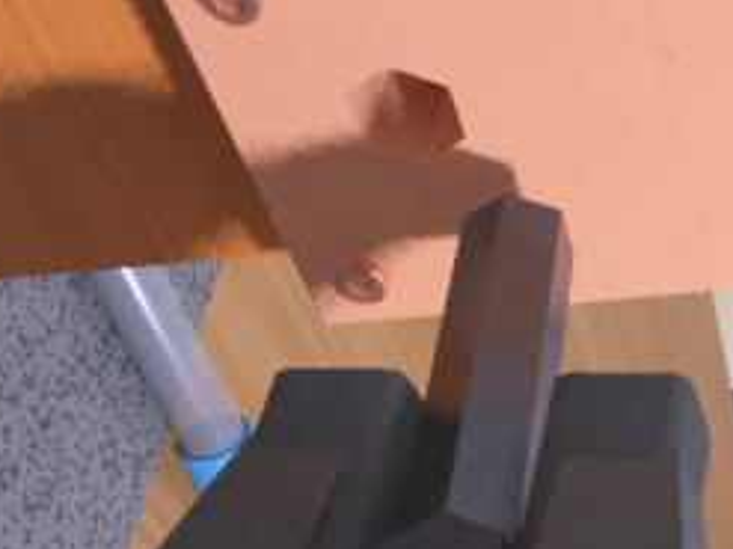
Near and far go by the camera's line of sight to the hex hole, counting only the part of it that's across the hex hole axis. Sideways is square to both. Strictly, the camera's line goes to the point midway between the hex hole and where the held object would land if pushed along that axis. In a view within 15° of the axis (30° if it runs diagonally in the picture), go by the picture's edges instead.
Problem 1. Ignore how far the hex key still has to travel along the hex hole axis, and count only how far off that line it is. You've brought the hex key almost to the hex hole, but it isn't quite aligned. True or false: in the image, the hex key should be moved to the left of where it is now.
True
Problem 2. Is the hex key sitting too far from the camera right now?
Yes
